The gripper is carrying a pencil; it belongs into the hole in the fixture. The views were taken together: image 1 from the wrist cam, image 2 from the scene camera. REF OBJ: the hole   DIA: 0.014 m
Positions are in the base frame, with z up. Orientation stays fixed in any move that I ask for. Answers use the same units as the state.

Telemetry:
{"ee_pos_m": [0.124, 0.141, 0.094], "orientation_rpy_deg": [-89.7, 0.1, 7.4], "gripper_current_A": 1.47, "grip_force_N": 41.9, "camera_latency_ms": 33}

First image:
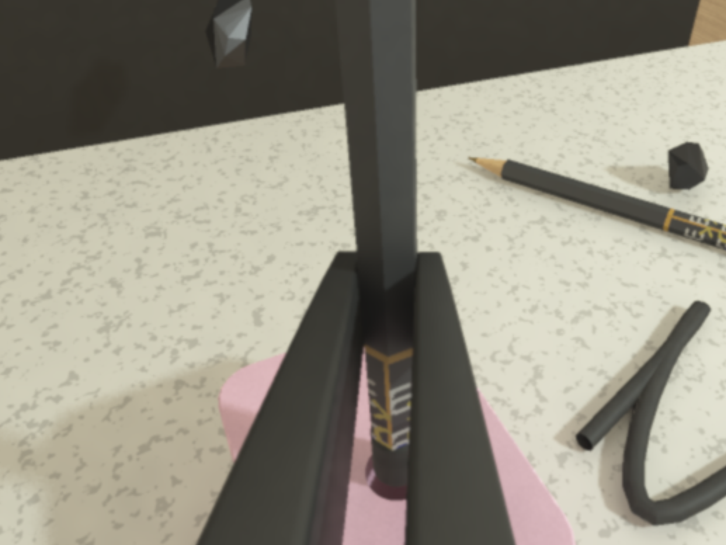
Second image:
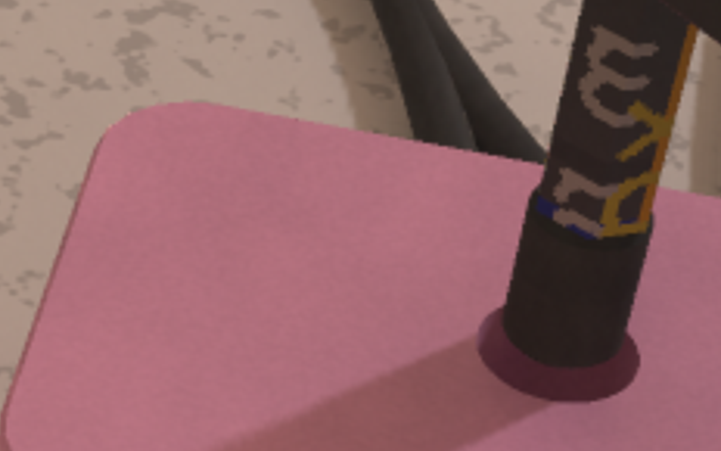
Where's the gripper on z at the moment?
0.094
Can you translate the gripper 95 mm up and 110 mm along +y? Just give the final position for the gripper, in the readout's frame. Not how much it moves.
[0.124, 0.251, 0.189]
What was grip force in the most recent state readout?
41.9 N
